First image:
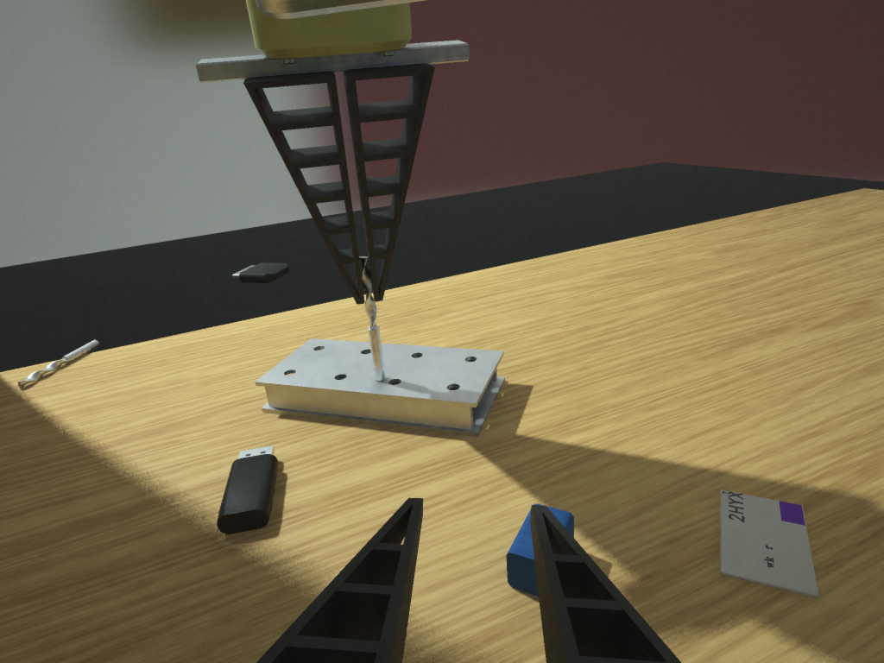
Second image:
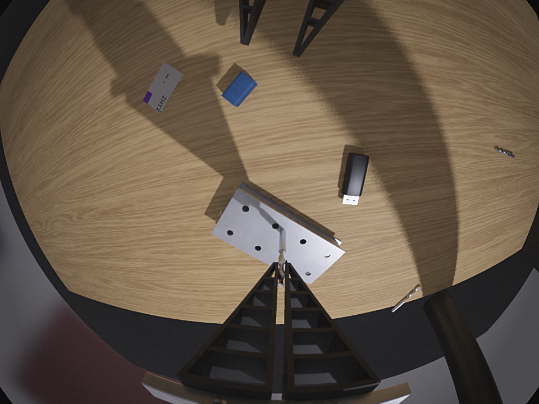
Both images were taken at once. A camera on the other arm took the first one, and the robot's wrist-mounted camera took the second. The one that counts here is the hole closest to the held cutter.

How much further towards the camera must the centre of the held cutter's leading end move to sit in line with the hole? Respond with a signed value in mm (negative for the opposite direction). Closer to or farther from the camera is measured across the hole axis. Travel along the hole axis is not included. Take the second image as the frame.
5.4
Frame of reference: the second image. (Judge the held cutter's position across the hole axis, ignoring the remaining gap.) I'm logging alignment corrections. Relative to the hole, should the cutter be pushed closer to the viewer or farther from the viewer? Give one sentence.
It should be pushed closer to the viewer.
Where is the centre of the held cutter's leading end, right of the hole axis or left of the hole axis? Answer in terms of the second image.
Right
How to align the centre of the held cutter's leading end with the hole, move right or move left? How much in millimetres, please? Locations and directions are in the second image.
Left, 6.2 mm
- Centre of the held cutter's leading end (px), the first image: (380, 378)
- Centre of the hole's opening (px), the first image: (395, 381)
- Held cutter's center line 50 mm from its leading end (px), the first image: (366, 280)
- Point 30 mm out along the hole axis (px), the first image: (387, 324)
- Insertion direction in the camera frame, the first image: [0.08, 0.92, 0.39]
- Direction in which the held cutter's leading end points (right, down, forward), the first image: [0.08, 0.92, 0.39]
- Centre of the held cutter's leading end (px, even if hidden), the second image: (282, 231)
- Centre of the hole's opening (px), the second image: (275, 226)
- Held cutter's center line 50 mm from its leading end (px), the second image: (281, 273)
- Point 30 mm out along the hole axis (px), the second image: (273, 248)
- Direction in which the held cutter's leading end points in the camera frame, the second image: [0.07, -0.43, 0.90]
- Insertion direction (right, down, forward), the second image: [0.07, -0.43, 0.90]
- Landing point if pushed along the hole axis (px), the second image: (282, 231)
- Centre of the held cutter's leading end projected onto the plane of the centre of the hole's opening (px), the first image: (380, 379)
